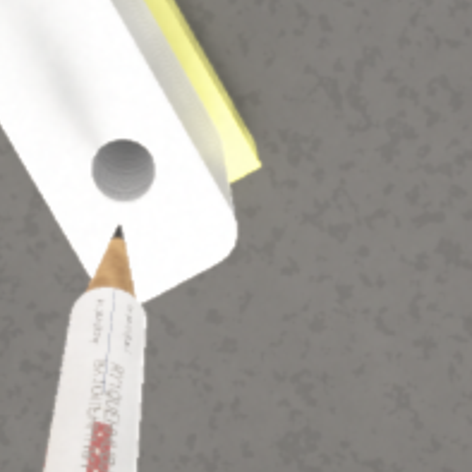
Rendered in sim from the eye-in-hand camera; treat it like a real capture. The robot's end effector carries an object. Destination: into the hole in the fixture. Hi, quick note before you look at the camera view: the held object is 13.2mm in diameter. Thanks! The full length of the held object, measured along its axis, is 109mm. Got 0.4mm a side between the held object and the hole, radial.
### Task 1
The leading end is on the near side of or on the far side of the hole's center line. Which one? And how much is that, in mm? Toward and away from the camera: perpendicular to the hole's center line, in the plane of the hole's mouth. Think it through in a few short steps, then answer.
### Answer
Leading end at (119, 226), hole at (123, 171)
Gap along the axis ≈ 8.7 mm
Pushed straight in, it lands at (121, 203)
Its miss has a component of 32.8 px to the far side
Scale that way ≈ 4.53 px/mm
Offset = 32.8 / 4.53 = 7.2 mm
Answer: Far side, 7.2 mm

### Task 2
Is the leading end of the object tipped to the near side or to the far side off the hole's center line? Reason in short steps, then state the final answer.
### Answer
If it were straight, the object would be seen about 30° from end-on
It's seen about 39° from end-on
Its back end leans 39 - 30 = 9° to the far side, so its leading end points to the near side
Answer: Near side

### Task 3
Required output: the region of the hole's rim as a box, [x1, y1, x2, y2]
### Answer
[90, 139, 155, 202]

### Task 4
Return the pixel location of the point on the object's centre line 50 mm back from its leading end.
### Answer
(91, 464)

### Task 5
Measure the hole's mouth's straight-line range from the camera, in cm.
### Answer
19.2 cm

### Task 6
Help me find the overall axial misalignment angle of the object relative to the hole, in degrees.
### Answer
9 degrees
